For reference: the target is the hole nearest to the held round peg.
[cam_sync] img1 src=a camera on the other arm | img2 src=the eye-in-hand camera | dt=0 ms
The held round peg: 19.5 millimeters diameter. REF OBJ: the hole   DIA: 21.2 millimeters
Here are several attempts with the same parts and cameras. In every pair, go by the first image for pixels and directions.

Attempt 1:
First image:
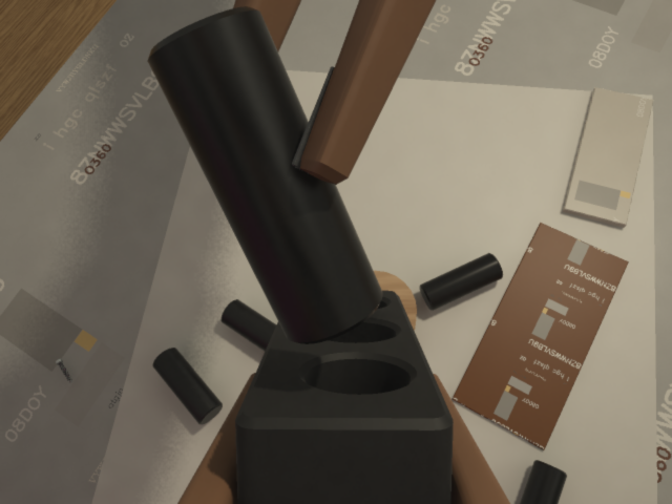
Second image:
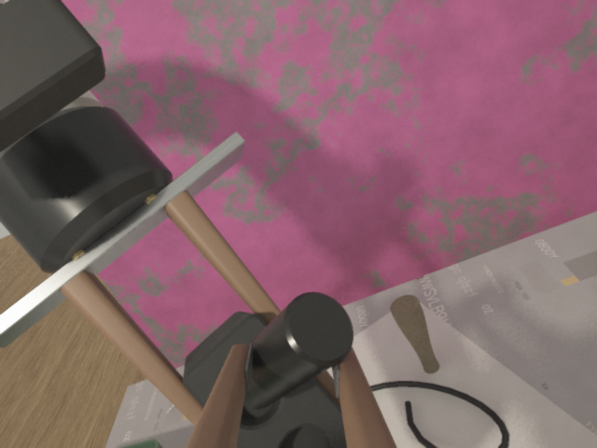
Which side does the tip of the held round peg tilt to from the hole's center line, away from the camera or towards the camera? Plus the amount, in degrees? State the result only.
9° away
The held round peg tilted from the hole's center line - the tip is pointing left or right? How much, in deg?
23° right
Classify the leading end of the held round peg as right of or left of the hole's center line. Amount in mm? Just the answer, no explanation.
4.2 mm left
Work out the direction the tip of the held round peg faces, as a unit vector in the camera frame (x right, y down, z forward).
[0.40, 0.88, 0.26]

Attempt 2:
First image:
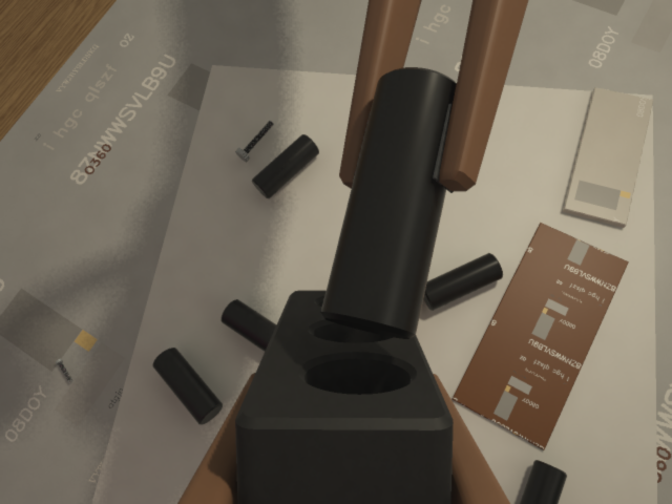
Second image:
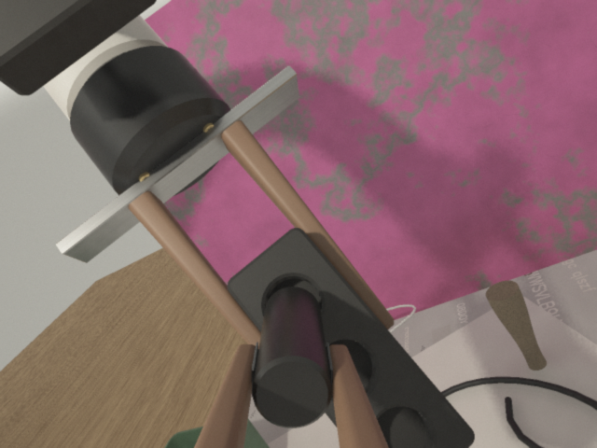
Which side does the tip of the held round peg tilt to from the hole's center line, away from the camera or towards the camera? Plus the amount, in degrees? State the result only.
20° towards
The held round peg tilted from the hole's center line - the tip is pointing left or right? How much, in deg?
13° left
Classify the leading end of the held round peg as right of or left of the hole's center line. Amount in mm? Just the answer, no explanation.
1.8 mm right
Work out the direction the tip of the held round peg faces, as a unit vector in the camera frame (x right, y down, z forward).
[-0.24, 0.95, -0.18]

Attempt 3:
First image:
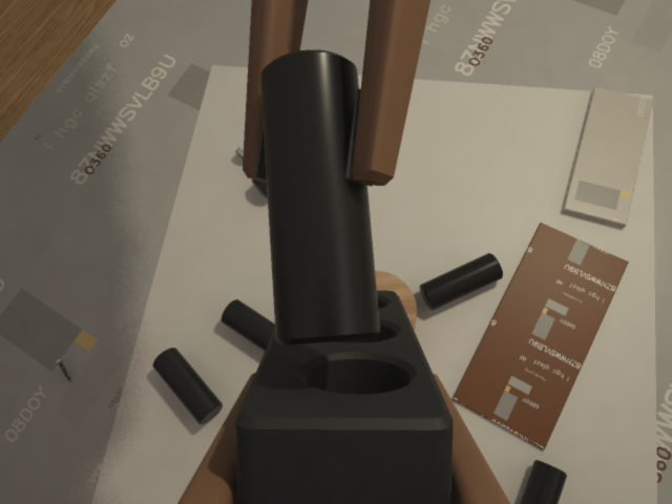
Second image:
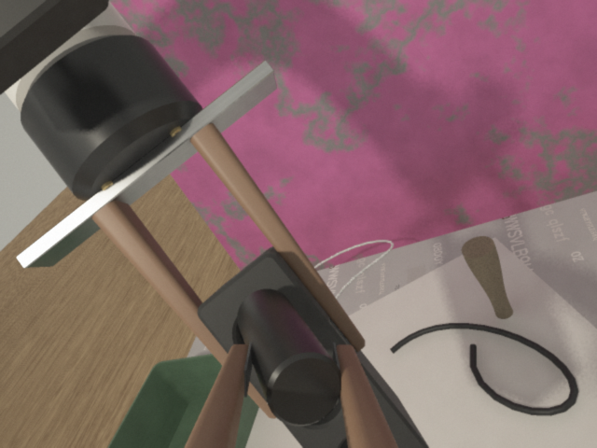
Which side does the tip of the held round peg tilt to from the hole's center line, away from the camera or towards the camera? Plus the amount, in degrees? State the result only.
17° towards
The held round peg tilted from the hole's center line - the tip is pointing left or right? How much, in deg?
5° right
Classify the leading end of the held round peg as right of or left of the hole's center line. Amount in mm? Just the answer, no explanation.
5.5 mm left
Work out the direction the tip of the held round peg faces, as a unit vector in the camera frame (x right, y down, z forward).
[0.08, 0.99, -0.15]
